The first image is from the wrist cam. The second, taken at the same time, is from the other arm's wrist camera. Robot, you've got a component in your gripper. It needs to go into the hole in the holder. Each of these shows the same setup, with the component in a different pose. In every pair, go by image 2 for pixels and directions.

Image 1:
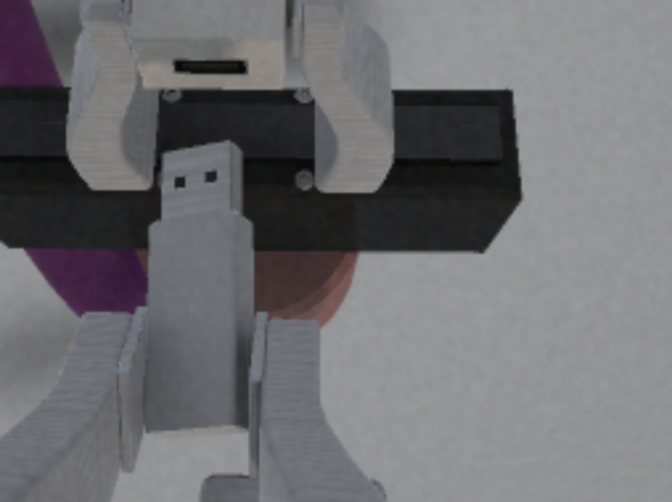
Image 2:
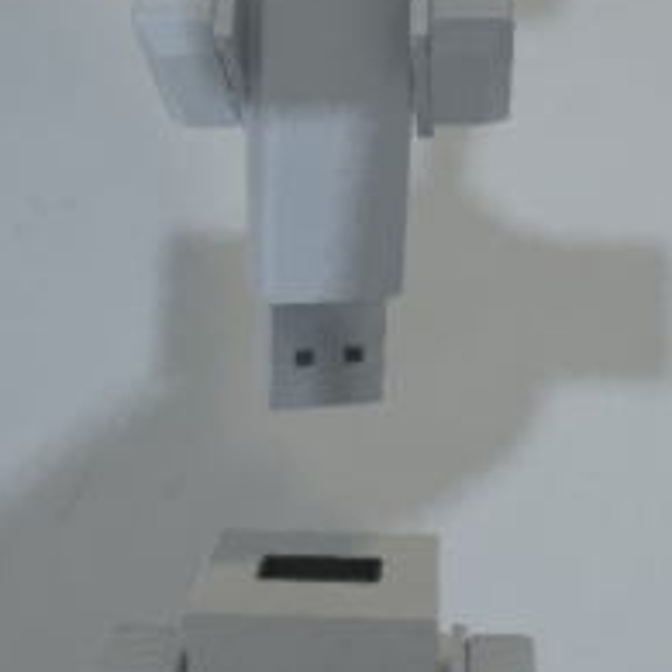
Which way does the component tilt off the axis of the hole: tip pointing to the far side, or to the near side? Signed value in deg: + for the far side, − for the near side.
0.6

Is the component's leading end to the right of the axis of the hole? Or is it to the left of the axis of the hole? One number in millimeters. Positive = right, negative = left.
0.5

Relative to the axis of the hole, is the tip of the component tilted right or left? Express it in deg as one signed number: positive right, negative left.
-2.4

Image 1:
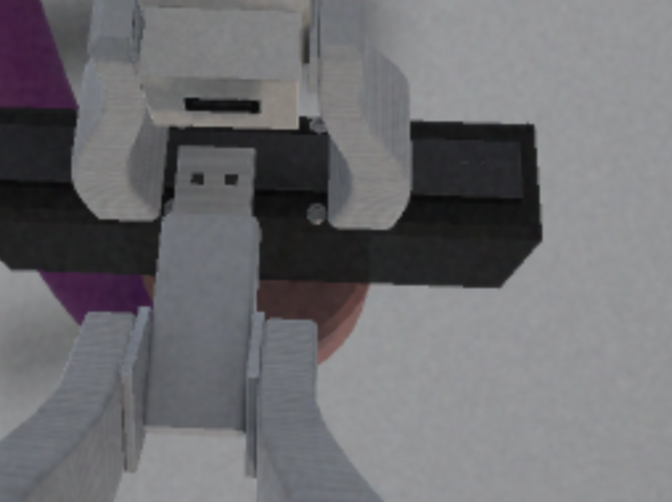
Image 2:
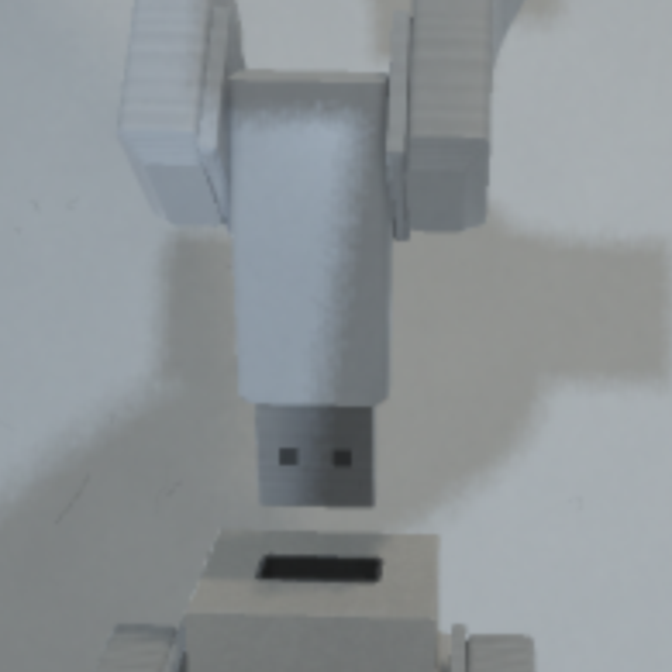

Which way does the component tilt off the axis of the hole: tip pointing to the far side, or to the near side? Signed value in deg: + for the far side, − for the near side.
0.0

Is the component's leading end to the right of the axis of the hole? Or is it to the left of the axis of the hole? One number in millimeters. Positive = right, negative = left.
0.0

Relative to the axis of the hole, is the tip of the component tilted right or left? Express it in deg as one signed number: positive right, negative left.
0.0

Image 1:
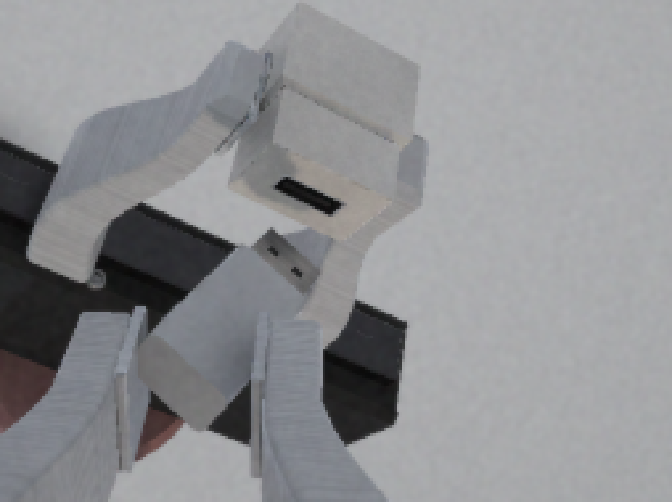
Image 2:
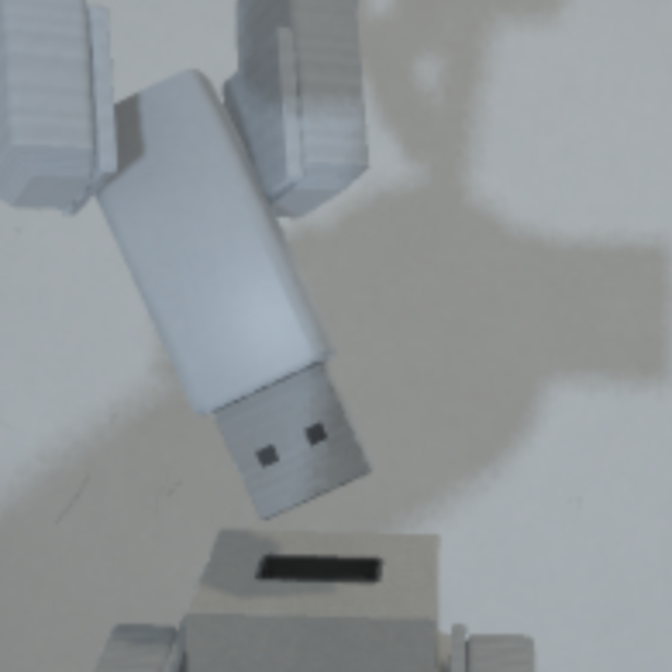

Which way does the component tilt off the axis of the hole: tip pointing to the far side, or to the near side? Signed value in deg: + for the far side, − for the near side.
-24.1

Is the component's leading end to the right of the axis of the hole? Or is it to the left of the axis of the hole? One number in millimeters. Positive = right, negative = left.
0.1

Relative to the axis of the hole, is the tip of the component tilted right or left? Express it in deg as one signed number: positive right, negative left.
23.4

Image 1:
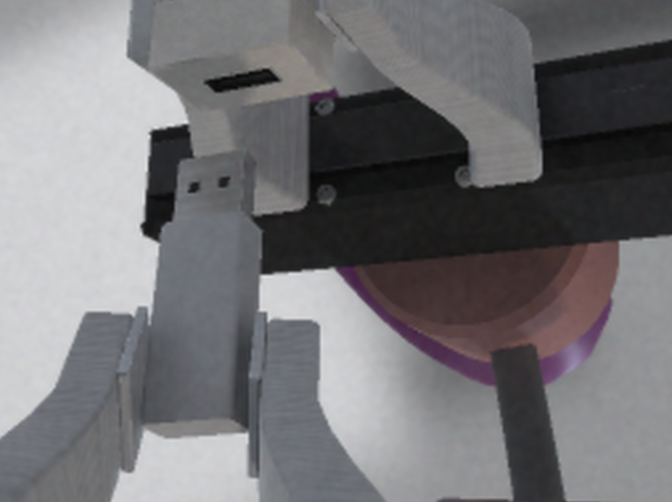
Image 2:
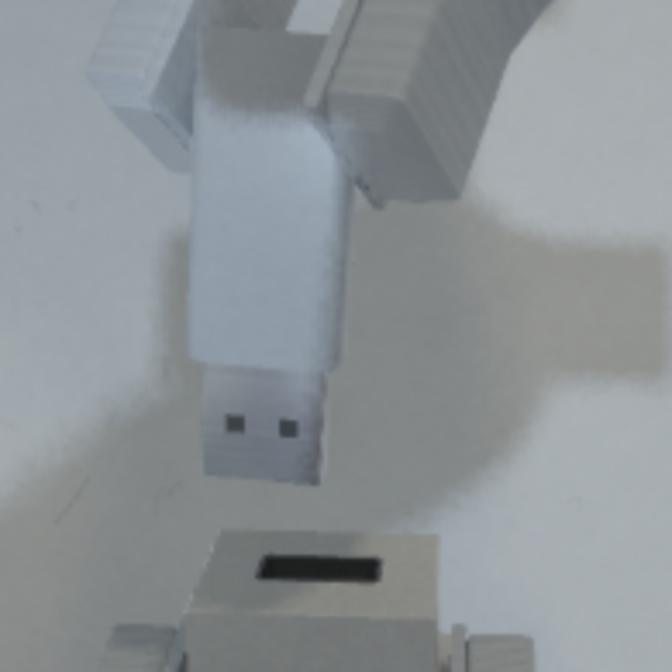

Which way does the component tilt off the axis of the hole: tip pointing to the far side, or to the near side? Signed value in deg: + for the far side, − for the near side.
-5.5

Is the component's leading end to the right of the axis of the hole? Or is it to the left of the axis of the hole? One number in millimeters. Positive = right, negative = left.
-5.5

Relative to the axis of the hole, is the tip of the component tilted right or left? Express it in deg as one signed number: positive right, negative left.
-4.0

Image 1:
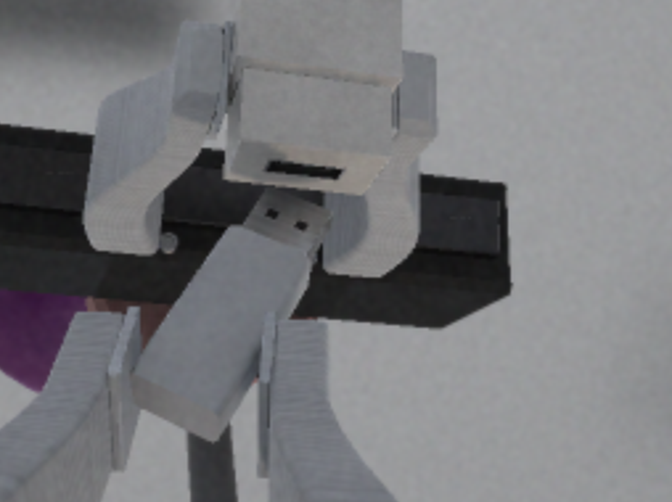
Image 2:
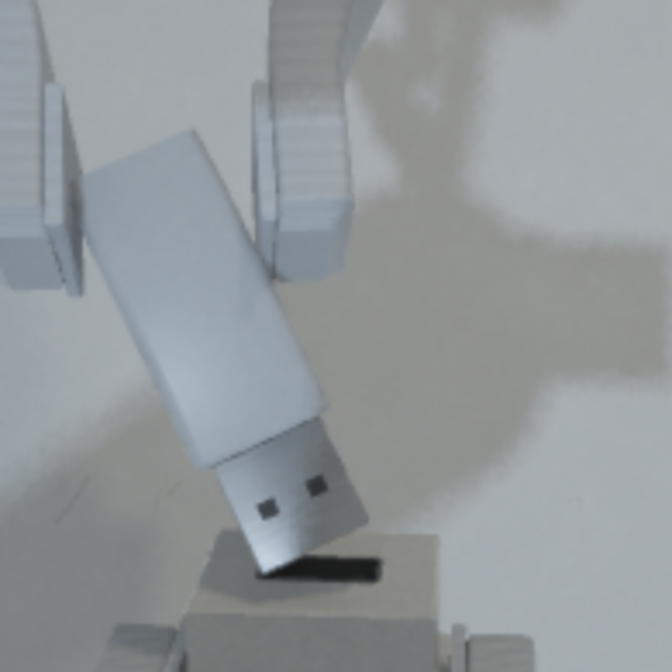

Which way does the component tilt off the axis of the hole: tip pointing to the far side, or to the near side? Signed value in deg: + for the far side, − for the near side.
-22.6

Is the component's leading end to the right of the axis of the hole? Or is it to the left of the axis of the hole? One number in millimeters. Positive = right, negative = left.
-0.3

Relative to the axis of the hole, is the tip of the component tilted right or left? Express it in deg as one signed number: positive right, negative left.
24.2

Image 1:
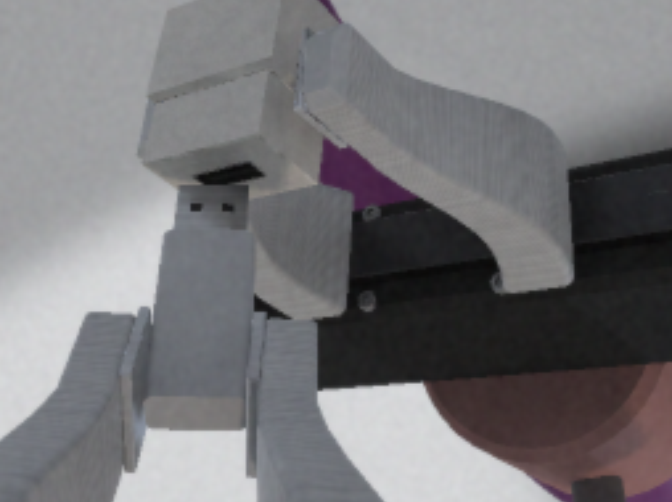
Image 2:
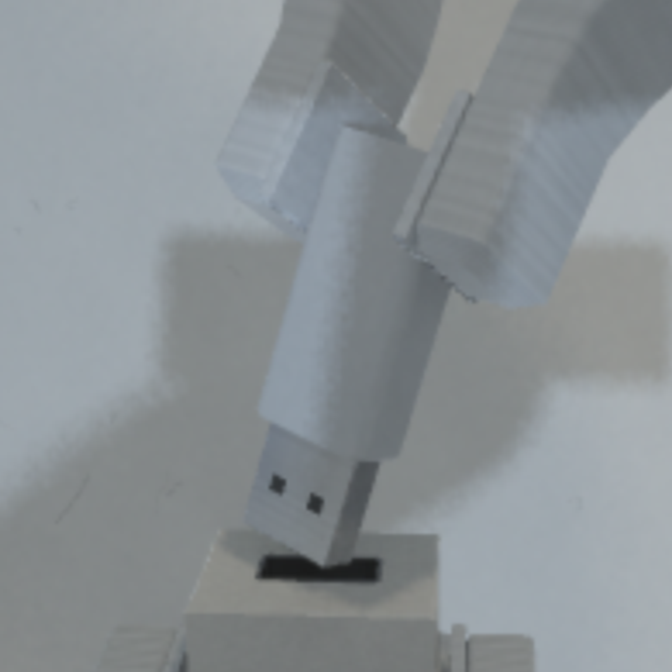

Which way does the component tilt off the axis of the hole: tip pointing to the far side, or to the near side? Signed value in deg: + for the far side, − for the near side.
-8.7

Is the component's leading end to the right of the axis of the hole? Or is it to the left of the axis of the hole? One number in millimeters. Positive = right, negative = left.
-2.5

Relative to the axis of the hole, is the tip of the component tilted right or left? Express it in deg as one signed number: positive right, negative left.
-17.0
